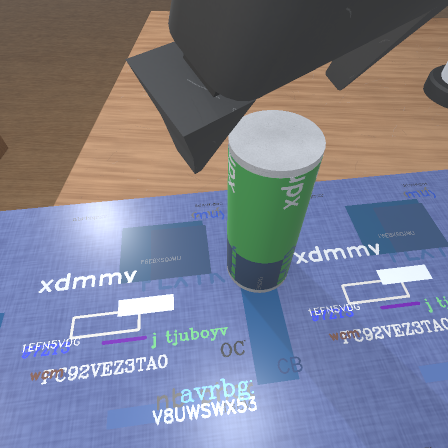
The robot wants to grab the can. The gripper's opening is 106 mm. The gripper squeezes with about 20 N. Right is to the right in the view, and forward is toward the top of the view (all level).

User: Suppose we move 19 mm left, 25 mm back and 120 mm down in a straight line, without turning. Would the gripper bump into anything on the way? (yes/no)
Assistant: yes
